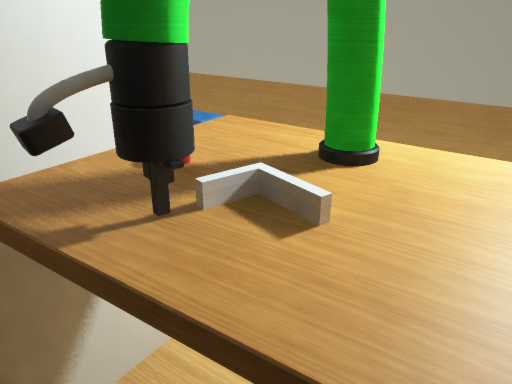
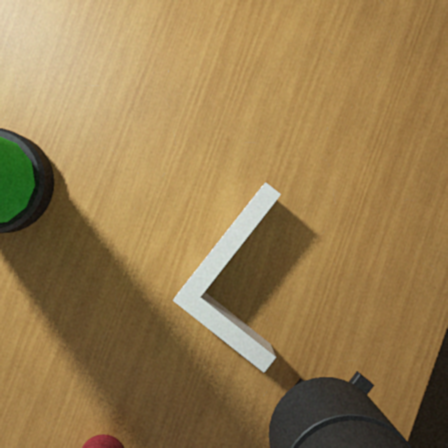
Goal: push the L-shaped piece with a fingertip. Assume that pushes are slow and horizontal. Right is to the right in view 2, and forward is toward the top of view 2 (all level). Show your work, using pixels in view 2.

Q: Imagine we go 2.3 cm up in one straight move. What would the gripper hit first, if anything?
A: Path of the gripper's tip: (302, 388) to (309, 400)
Height above the table: 0.5 cm to 2.8 cm
Nothing is in the way.
Answer: Nothing
